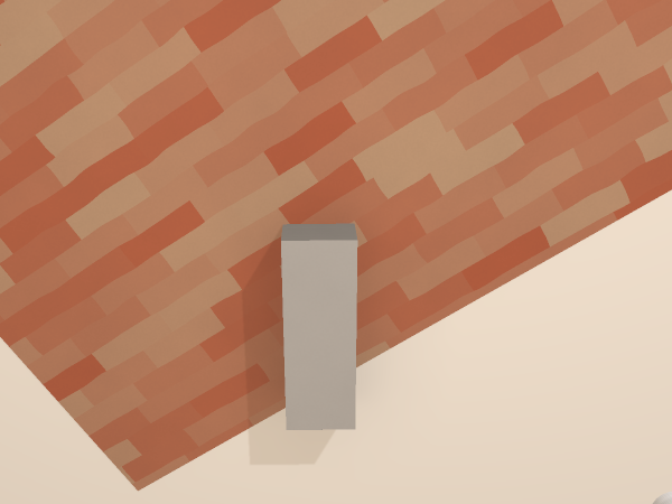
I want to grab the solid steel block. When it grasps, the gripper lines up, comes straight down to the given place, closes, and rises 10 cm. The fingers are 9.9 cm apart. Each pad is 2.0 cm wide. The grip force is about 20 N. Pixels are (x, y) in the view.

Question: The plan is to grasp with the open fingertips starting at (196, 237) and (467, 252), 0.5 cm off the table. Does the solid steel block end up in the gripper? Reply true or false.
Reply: true
